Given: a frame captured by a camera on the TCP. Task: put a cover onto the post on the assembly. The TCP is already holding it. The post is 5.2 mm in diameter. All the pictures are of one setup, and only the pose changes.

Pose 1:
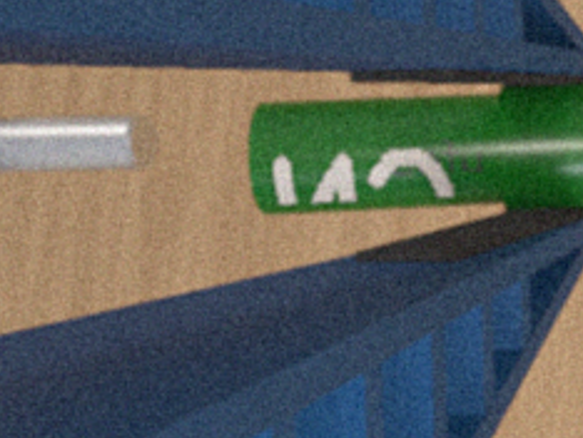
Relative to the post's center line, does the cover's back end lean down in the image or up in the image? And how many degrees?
up, 1°
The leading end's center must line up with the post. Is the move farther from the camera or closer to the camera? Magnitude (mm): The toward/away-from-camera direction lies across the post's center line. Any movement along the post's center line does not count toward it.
0 mm
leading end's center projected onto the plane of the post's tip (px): (147, 160)

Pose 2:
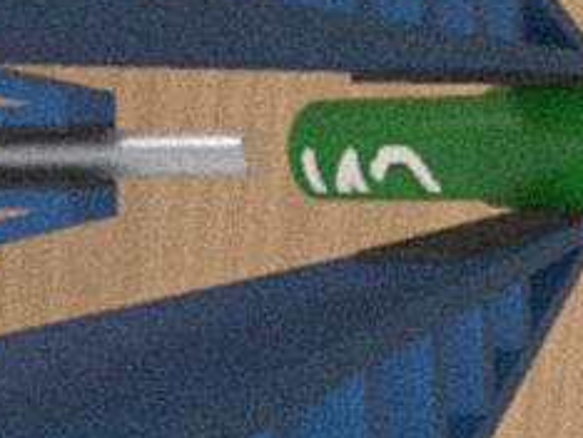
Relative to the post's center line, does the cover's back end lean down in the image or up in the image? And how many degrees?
0°
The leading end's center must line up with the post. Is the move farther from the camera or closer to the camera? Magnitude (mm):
farther, 1 mm
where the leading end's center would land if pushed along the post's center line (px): (248, 150)

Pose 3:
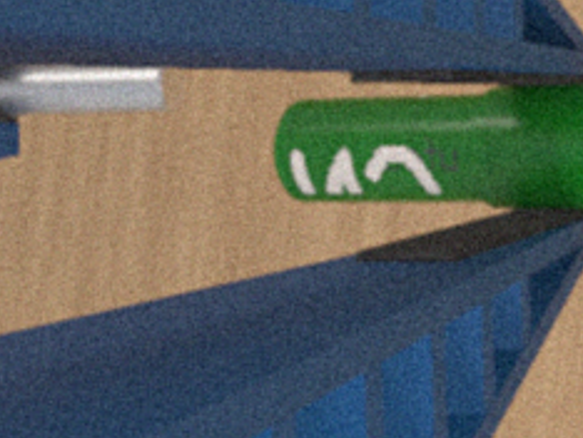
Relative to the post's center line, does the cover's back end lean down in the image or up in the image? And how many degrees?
0°
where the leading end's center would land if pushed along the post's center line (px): (175, 153)
